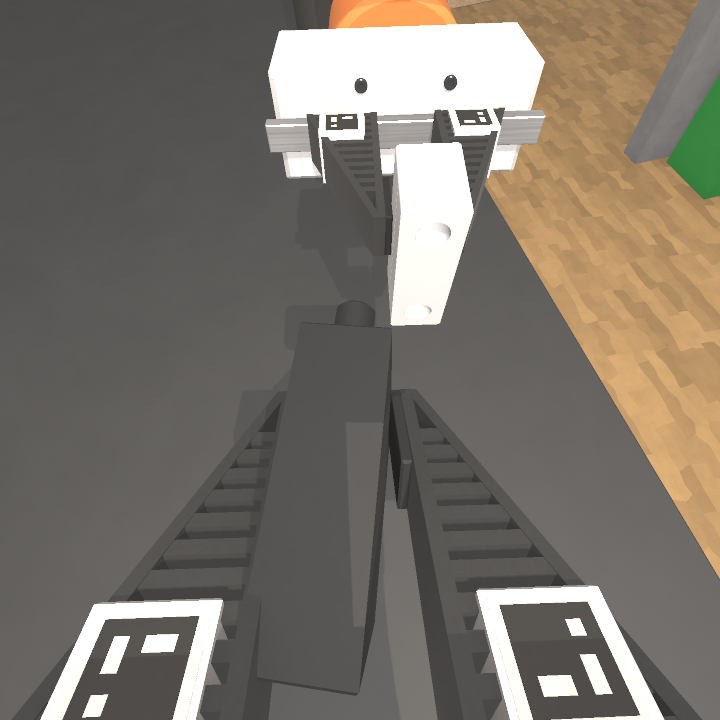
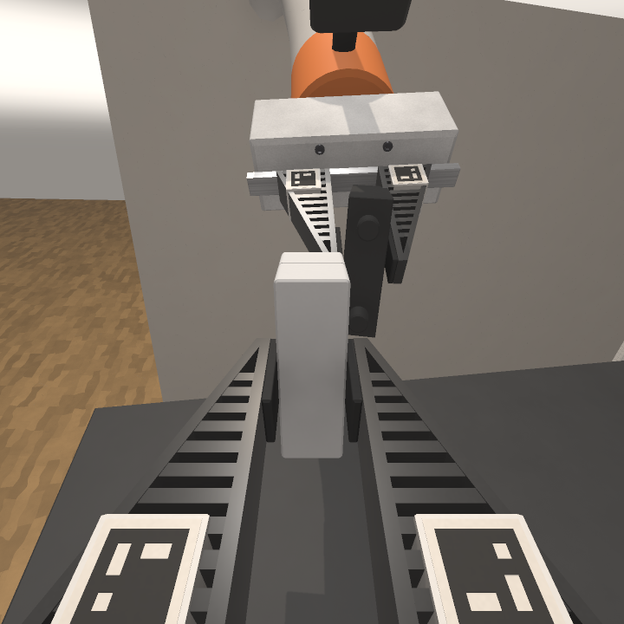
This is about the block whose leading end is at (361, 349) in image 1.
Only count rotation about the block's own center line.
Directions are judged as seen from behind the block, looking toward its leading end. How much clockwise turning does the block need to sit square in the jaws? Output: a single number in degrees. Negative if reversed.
5.1

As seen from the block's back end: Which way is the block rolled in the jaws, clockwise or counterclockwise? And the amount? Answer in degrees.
counterclockwise, 5.1°

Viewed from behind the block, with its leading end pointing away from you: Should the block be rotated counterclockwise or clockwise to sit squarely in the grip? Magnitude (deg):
clockwise, 5.1°
